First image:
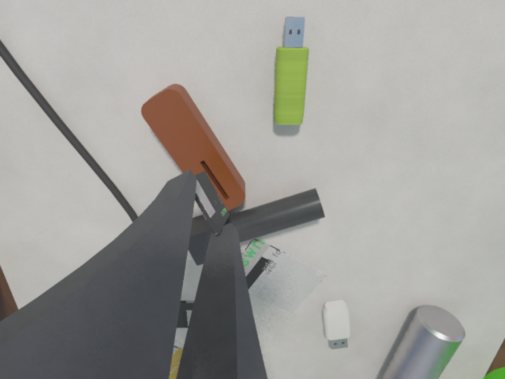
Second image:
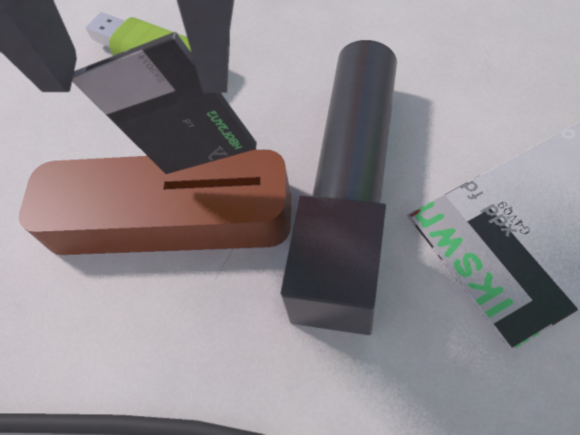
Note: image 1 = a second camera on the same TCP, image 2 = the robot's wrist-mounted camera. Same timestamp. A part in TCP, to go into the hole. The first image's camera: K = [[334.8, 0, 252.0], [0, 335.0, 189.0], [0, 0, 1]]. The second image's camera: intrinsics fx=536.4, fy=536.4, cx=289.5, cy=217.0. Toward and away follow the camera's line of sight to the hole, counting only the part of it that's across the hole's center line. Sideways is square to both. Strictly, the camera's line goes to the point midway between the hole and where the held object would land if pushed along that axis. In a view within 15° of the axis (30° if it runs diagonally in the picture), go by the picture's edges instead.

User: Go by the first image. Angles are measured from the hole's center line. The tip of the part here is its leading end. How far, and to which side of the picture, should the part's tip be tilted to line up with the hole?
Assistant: 8.0° to the left

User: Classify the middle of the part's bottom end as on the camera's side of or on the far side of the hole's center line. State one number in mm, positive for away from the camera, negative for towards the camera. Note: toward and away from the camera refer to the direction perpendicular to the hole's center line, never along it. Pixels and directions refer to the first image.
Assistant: 1.7

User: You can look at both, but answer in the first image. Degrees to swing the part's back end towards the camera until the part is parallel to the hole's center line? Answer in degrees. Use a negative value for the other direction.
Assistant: -17.5

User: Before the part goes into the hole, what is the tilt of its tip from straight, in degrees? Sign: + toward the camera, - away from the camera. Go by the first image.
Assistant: -17.5°
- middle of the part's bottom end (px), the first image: (215, 193)
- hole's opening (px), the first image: (215, 180)
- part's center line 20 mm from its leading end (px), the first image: (207, 201)
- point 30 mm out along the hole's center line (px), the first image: (209, 211)
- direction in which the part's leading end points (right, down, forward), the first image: [0.06, -0.15, 0.99]
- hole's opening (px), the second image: (211, 183)
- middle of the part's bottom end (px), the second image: (210, 159)
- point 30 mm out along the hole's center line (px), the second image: (177, 102)
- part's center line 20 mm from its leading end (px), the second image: (158, 99)
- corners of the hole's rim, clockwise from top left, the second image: (164, 181), (260, 176), (260, 185), (163, 189)
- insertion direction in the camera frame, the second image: [0.10, 0.48, 0.87]
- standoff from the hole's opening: 10.3 mm
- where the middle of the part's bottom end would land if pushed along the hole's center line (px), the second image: (220, 183)
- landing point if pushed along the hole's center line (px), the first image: (217, 184)
